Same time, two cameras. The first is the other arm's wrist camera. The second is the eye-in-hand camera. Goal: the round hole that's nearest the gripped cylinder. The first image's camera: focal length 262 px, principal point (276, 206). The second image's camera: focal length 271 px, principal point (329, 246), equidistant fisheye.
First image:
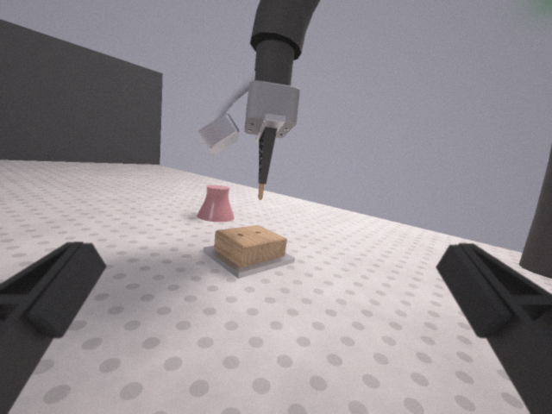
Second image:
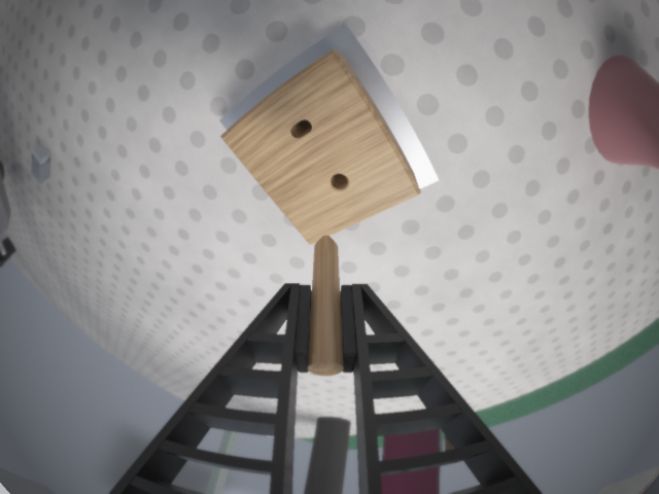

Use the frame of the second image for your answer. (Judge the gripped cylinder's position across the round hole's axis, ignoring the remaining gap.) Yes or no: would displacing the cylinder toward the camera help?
No
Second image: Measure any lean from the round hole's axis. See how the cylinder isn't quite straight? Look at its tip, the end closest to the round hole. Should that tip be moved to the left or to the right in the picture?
Right
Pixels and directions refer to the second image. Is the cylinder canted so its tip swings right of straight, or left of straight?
Left
